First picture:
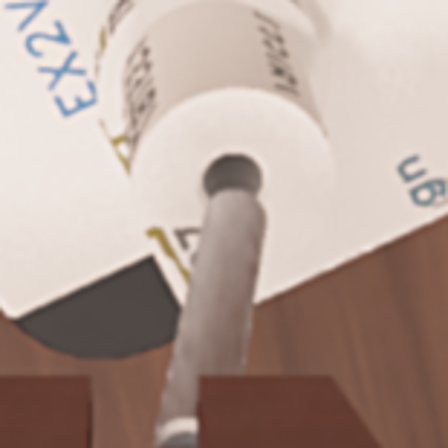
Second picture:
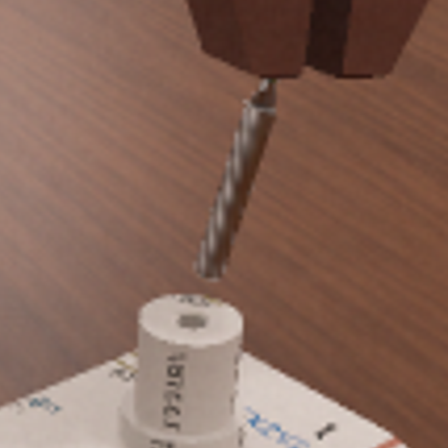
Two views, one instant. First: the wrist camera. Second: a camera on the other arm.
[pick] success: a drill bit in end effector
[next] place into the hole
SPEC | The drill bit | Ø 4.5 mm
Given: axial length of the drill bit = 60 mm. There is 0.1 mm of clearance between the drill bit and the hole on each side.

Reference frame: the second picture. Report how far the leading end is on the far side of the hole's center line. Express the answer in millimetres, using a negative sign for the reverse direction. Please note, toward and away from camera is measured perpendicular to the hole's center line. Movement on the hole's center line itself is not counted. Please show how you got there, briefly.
The second picture: leading end at (207, 274), hole at (191, 319)
The first picture: leading end at (236, 215), hole at (233, 183)
Let g be the gap along the axis, d the offset away from the second picture's camera, and s the offset to the right in the second picture
s ≈ 1.8 mm
In the second picture it looks 6.9 mm out along the axis: 0.87 g + 0.49 d = 6.9
In the first picture it looks -0.3 mm across the axis (right is positive): -0.55 d - 0.84 s = -0.3
Solving: g = 9.2 mm, d = -2.2 mm
Final answer: -2.2
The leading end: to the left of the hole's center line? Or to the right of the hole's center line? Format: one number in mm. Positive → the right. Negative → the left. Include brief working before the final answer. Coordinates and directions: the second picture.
Leading end at (207, 274), hole at (191, 319)
Gap along the axis ≈ 9.1 mm
Pushed straight in, it lands at (202, 327)
Its miss has a component of 11.9 px to the right
Scale that way ≈ 6.68 px/mm
Offset = 11.9 / 6.68 = 1.8 mm
Final answer: 1.8
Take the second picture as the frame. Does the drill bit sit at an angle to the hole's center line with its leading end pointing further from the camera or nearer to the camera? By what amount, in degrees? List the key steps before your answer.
If it were straight, the drill bit would be seen about 62° from end-on
It's seen about 67° from end-on
Its tail end leans 67 - 62 = 5° further from the camera, so its leading end points nearer to the camera
Final answer: Nearer, 5°
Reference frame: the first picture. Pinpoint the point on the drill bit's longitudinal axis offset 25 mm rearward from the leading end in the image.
(193, 436)
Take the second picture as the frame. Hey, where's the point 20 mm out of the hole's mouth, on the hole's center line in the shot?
(202, 200)
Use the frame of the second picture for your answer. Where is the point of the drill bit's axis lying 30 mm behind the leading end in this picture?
(268, 84)
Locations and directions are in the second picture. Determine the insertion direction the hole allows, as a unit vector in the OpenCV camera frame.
[-0.03, 0.86, 0.51]
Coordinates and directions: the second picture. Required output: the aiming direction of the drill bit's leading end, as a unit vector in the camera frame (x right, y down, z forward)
[-0.23, 0.86, 0.46]
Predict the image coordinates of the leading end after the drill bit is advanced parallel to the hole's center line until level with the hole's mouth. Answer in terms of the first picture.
(223, 151)
